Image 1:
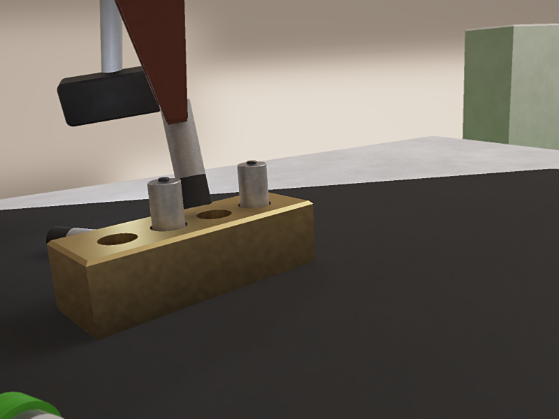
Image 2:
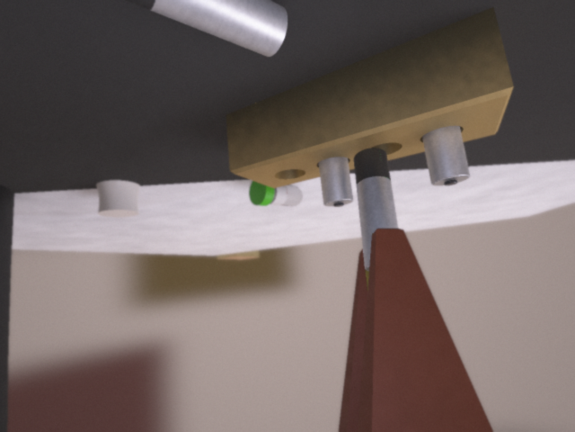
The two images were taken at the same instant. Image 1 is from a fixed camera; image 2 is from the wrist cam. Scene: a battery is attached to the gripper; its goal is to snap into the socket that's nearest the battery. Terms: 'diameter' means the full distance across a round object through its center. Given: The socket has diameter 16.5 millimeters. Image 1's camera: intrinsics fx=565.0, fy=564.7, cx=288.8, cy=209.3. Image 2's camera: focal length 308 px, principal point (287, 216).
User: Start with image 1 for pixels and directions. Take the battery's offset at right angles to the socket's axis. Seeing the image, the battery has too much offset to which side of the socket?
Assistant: The left

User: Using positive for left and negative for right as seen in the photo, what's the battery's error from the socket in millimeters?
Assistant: +8 mm

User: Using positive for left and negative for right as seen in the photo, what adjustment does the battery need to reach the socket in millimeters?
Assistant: -8 mm

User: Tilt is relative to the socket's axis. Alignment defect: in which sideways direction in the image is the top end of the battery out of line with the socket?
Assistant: Left

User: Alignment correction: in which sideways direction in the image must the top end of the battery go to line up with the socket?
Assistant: Right

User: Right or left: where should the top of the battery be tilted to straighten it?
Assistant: right

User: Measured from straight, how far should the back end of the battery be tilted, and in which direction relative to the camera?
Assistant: 14°, toward the camera

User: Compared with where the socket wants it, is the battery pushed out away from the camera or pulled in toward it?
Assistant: Pushed out

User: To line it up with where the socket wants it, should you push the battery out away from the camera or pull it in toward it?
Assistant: Pull in
